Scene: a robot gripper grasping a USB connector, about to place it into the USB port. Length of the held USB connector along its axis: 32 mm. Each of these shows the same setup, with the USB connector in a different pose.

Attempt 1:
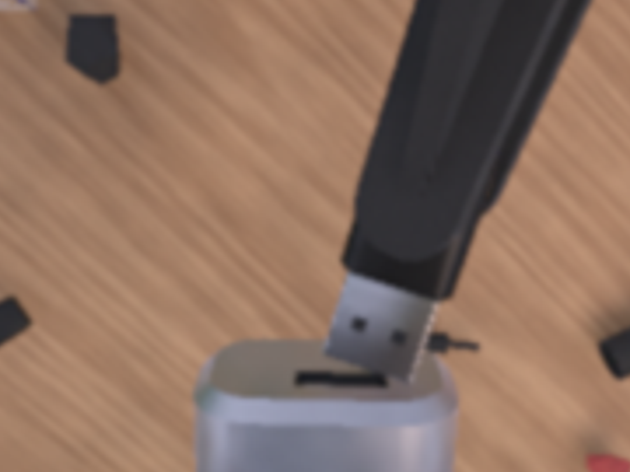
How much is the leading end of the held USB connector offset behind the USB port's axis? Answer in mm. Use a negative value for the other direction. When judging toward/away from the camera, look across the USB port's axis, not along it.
-0.5

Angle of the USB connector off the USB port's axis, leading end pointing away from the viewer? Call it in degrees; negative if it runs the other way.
-1

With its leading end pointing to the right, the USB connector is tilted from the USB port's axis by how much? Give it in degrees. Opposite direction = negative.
-15

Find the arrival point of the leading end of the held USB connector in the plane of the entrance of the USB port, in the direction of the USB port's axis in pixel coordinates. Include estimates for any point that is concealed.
(367, 381)

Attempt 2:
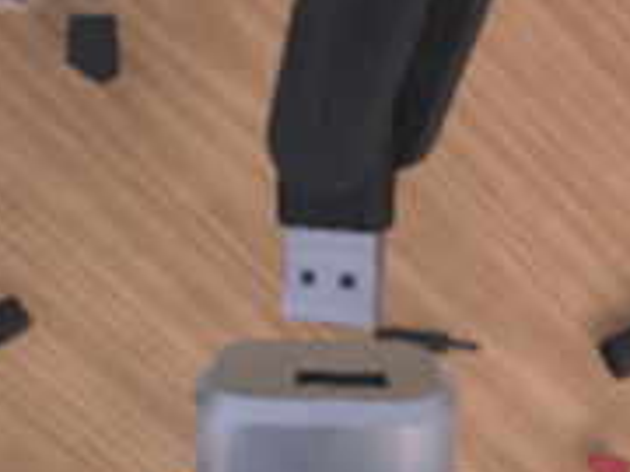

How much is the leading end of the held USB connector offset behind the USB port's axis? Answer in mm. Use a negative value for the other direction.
-1.1

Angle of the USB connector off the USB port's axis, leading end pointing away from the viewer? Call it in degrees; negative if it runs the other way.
-7

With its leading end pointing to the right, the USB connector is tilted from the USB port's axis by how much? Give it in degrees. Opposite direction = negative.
0

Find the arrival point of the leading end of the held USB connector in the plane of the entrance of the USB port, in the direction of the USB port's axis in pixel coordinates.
(331, 382)
